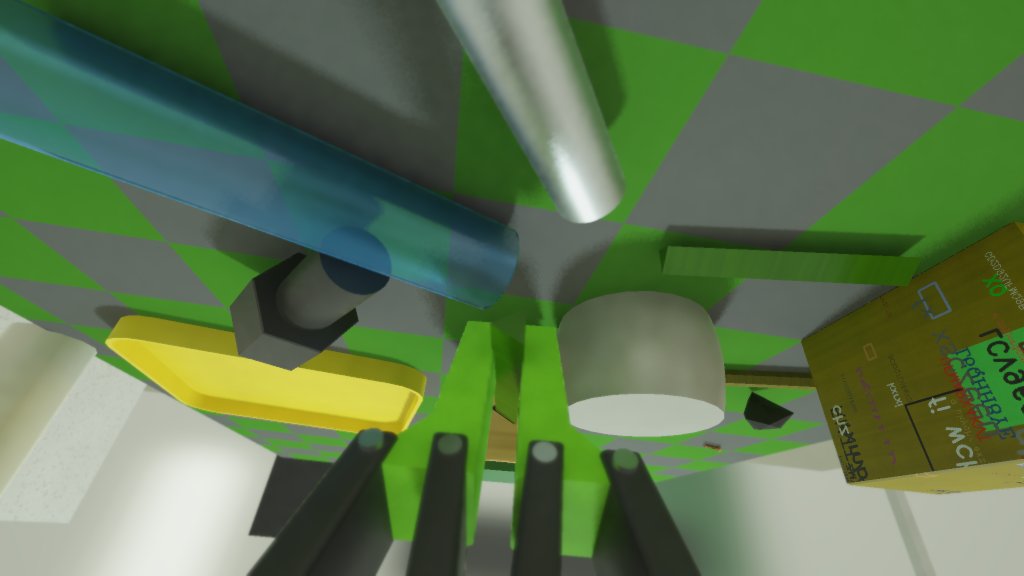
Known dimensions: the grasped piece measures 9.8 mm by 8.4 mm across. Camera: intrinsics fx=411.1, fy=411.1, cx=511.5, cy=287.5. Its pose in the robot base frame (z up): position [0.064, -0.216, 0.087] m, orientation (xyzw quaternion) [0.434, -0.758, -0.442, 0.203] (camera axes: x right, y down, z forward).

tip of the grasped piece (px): [510, 411]
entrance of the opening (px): [506, 408]
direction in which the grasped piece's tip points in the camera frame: [-0.02, 0.53, 0.85]
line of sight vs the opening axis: 15.5°
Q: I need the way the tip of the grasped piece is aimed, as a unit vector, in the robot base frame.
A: [-0.83, 0.55, 0.00]
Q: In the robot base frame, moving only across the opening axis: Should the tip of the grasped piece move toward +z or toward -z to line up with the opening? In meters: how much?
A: 0.003 m -z
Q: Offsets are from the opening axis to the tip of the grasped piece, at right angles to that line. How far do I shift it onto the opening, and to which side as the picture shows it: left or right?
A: 1 mm to the left
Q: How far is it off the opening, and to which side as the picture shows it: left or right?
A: 1 mm to the right
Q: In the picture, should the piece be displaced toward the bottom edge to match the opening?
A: No
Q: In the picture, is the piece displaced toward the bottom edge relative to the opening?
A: Yes
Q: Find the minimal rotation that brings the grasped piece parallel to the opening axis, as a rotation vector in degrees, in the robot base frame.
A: [0, 0, 0]
